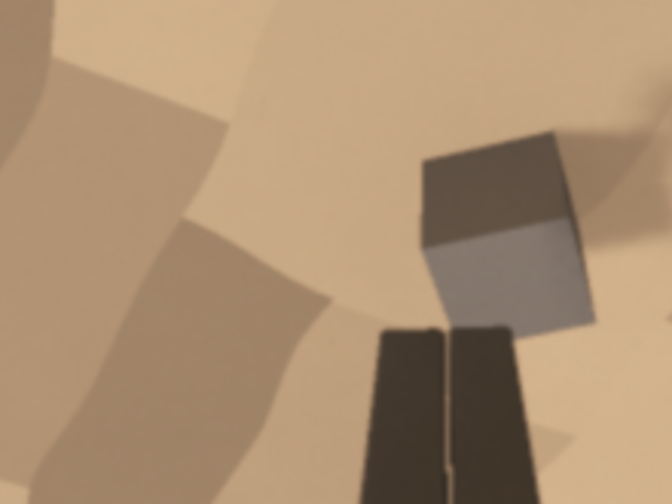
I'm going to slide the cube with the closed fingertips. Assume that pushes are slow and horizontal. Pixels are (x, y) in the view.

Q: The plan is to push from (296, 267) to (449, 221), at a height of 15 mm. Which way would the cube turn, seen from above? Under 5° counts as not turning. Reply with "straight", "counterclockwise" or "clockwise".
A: clockwise
